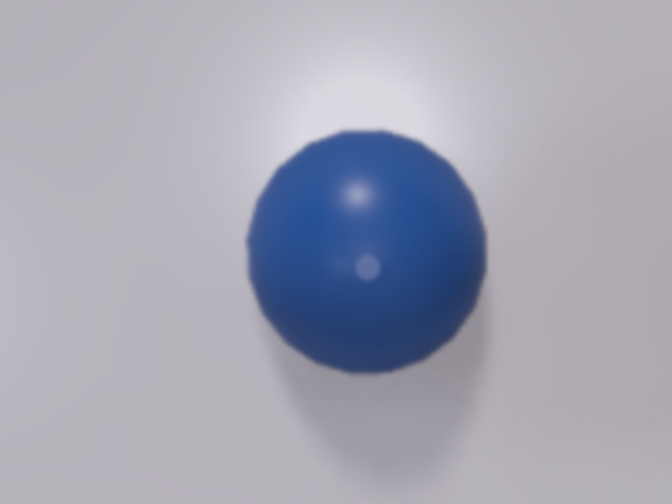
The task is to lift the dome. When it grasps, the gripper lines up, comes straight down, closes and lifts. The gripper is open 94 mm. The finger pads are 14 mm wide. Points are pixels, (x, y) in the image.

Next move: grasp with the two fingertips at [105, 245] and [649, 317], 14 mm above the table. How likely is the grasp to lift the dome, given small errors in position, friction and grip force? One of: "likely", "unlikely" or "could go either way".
could go either way
